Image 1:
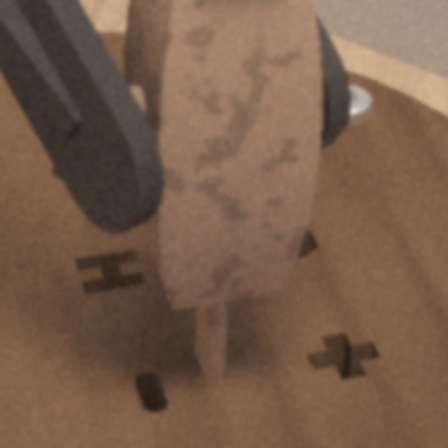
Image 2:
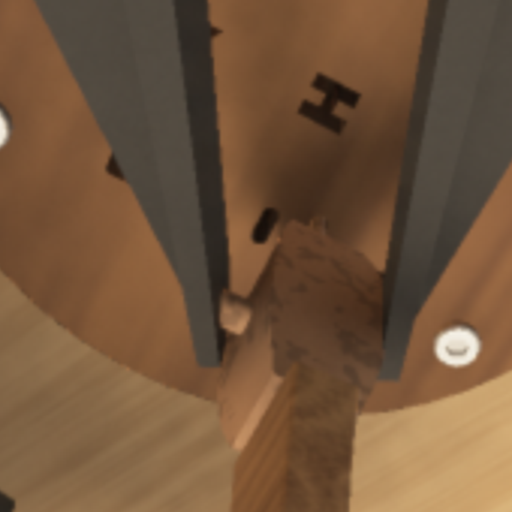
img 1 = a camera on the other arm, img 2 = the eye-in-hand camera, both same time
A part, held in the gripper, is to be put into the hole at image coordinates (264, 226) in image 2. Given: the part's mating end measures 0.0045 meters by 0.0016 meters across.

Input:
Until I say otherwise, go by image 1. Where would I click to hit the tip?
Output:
(209, 362)
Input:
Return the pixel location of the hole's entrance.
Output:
(150, 392)
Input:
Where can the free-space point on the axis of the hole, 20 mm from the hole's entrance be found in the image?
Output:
(156, 173)
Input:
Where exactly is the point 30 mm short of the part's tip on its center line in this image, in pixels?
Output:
(223, 31)
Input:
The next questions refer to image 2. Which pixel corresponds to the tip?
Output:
(313, 231)
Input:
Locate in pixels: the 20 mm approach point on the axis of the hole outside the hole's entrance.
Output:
(249, 314)
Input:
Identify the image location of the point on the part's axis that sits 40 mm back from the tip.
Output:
(294, 438)
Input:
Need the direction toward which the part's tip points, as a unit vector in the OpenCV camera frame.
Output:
[-0.07, -0.57, 0.82]
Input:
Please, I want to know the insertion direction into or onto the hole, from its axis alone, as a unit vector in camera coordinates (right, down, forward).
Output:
[-0.07, -0.57, 0.82]
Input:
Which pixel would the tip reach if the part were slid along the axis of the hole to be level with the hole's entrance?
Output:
(313, 231)
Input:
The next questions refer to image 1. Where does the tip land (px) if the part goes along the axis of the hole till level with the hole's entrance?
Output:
(209, 363)
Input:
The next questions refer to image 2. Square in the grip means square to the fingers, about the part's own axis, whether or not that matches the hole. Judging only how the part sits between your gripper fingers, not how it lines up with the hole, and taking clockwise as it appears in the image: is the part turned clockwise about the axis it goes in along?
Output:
Yes
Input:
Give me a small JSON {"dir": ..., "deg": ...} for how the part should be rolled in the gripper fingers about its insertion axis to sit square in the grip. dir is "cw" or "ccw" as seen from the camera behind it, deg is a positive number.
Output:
{"dir": "ccw", "deg": 22.7}
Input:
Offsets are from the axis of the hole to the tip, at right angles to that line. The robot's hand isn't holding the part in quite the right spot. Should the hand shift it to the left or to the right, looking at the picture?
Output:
It should shift it to the left.
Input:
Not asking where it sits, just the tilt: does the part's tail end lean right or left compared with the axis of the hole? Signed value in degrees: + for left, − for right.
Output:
0.0
